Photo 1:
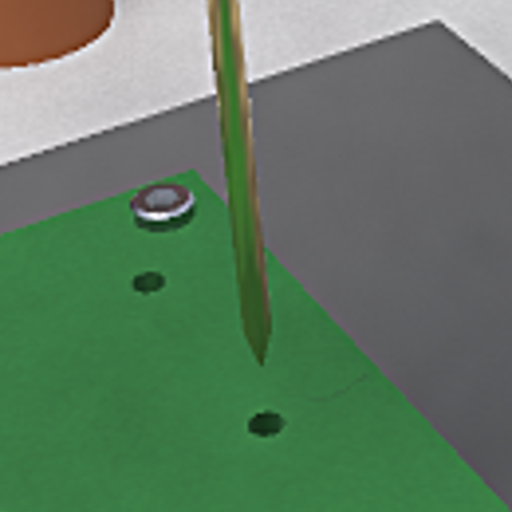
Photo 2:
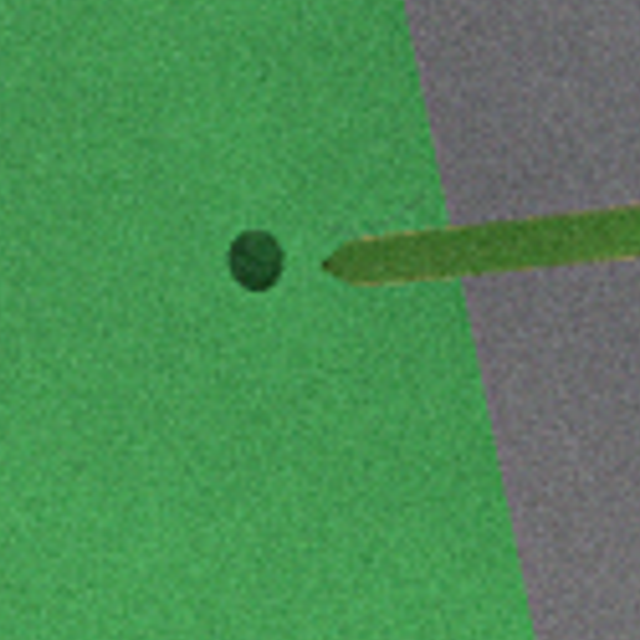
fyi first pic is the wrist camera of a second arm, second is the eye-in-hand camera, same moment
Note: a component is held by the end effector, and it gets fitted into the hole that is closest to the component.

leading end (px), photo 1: x=261, y=364
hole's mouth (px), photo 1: x=266, y=424
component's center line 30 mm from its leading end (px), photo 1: x=226, y=34
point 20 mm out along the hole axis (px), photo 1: x=241, y=220
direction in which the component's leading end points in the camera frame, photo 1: [0.06, 0.80, 0.60]
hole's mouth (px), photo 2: x=256, y=260
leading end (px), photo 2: x=322, y=266
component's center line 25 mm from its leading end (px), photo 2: x=611, y=233
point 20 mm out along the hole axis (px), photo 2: x=464, y=229
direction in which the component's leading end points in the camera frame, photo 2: [-0.49, 0.09, 0.87]
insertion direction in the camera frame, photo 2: [-0.48, 0.11, 0.87]
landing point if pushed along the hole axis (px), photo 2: x=257, y=275
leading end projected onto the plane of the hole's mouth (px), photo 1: x=269, y=429

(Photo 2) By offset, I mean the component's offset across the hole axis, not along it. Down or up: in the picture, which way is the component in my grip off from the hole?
down

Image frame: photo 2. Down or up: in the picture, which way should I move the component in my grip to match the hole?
up

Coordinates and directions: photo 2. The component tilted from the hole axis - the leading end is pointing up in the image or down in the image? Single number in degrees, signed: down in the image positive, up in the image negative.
-1
